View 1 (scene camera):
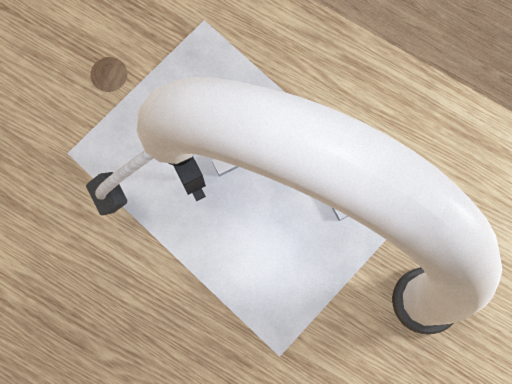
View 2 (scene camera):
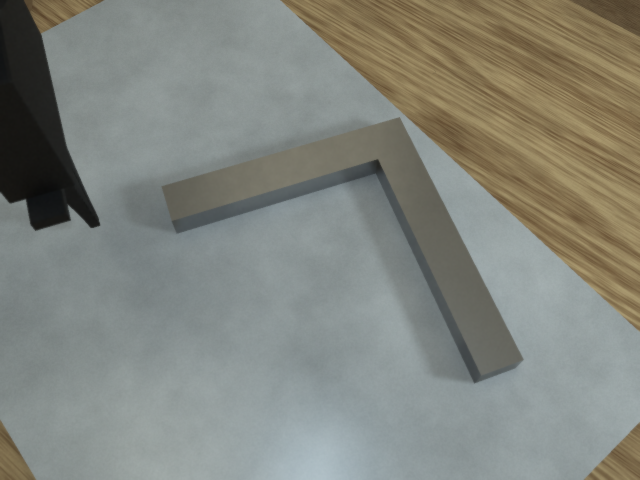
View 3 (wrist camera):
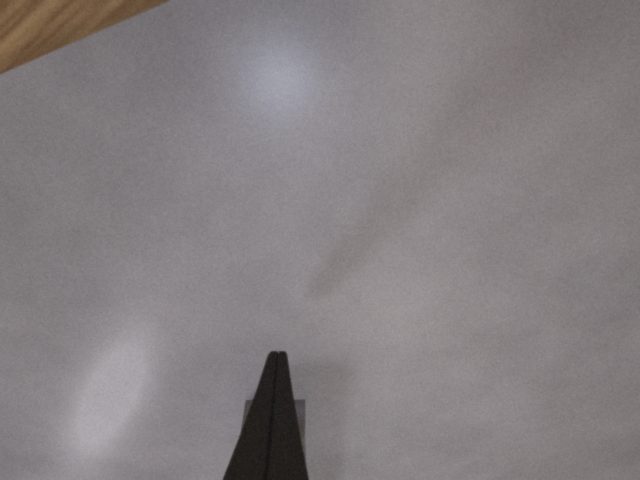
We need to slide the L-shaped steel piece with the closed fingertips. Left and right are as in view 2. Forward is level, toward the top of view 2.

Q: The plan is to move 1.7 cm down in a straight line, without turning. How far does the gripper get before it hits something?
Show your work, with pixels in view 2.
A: Path of the gripper's tip: (95, 223) to (104, 238)
Height above the table: 1.0 cm to -0.8 cm
After 1.0 cm, a finger hits the table at (96, 232).
Answer: About 1.0 cm
